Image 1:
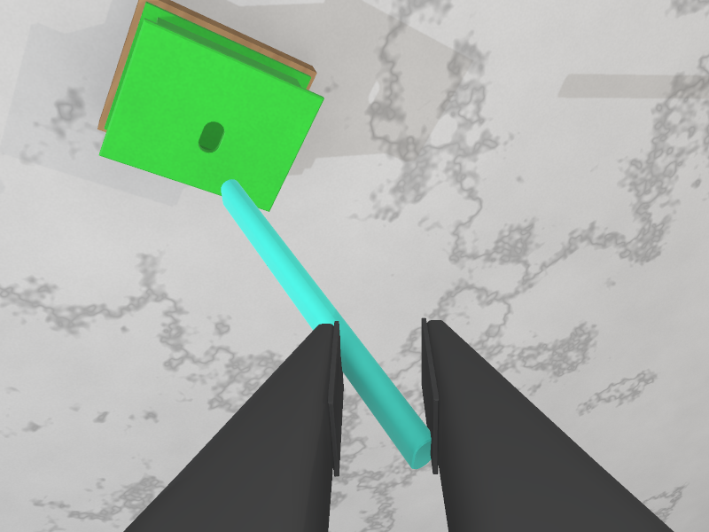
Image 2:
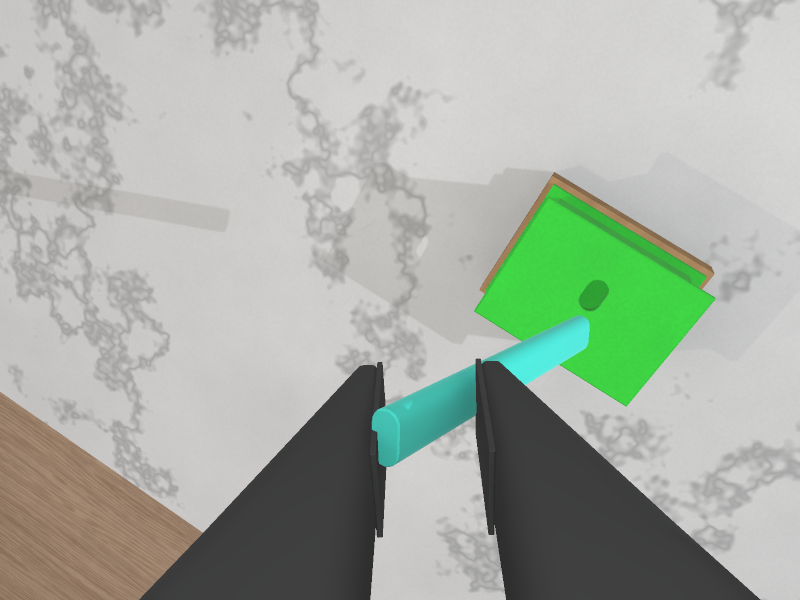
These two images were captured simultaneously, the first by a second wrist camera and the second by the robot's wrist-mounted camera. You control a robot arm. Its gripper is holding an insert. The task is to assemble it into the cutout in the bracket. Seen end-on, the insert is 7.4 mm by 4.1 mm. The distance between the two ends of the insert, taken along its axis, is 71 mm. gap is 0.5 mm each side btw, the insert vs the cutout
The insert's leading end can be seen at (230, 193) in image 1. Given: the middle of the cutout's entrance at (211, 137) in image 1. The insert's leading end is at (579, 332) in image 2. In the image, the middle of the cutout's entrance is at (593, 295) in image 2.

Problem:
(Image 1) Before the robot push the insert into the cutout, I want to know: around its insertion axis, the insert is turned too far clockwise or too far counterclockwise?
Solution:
Too far counterclockwise
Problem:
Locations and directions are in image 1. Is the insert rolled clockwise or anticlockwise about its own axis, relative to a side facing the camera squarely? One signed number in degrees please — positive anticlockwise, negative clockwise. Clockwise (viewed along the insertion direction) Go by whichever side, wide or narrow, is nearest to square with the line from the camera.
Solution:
-22.8
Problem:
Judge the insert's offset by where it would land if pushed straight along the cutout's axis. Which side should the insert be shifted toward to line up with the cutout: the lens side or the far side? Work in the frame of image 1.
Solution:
the lens side
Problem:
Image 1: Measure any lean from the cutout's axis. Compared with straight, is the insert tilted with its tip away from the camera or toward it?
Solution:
It's tilted with its tip toward the camera.
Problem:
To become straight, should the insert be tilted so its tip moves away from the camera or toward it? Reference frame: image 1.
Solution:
It should be tilted so its tip moves away from the camera.
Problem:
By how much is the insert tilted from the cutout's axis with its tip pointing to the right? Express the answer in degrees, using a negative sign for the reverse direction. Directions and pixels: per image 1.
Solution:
-16.5
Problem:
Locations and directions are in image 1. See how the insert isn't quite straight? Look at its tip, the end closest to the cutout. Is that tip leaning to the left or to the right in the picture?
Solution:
Left
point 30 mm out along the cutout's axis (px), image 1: (220, 192)
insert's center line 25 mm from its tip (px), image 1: (282, 262)
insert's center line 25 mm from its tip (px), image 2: (532, 358)
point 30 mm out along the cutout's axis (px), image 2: (588, 342)
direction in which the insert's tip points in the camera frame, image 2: [0.54, -0.14, 0.83]
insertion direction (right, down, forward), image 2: [0.28, -0.32, 0.90]
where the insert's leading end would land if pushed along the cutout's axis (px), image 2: (585, 290)
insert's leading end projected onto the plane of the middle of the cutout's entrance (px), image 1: (220, 141)
